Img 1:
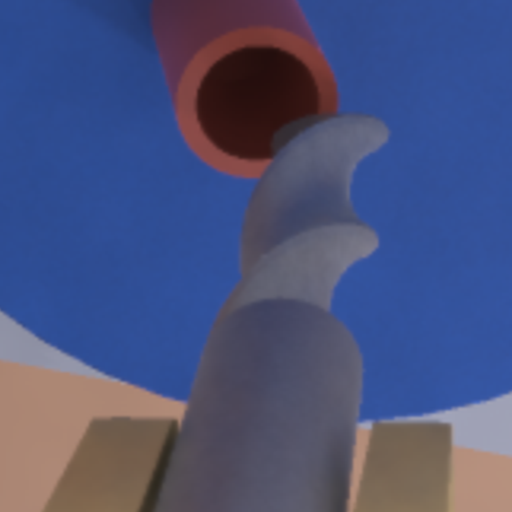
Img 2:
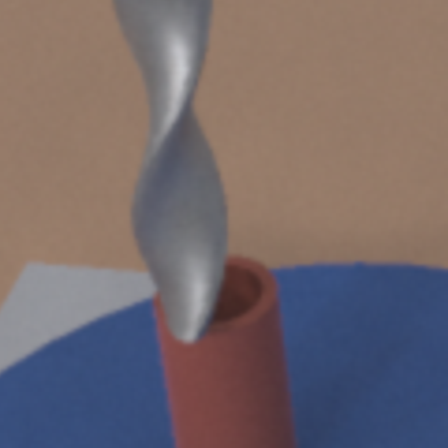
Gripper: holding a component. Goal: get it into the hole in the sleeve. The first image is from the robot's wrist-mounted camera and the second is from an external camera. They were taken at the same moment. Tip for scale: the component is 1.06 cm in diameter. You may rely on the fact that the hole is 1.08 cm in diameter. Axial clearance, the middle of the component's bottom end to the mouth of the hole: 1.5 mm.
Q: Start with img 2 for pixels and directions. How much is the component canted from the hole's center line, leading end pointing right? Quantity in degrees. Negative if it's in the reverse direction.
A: -3

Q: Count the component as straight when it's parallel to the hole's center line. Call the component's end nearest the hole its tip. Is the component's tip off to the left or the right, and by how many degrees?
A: The left, 3°

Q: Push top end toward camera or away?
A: toward

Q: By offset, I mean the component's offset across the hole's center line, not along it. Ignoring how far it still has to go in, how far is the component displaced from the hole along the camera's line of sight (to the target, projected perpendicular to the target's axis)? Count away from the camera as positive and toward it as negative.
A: -6 mm

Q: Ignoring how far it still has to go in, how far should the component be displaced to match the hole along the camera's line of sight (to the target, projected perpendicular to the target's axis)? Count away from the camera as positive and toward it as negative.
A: +6 mm

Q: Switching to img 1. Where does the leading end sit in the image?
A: (330, 137)

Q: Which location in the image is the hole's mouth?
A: (258, 103)

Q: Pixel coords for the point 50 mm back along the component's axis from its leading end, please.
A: (282, 372)

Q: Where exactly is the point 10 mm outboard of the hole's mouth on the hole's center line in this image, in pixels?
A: (273, 142)

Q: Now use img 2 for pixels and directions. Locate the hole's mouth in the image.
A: (215, 293)

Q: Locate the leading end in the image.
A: (187, 321)

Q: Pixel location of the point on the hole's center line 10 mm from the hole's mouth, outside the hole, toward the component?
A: (206, 224)

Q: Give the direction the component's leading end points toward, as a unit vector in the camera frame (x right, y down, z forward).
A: [0.02, 0.95, 0.30]

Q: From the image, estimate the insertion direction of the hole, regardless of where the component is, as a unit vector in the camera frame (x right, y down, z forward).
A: [0.02, 0.86, 0.51]

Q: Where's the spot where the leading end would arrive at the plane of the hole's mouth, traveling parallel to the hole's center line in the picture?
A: (189, 331)

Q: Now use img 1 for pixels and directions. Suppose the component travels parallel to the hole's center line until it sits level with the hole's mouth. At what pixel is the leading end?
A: (327, 132)
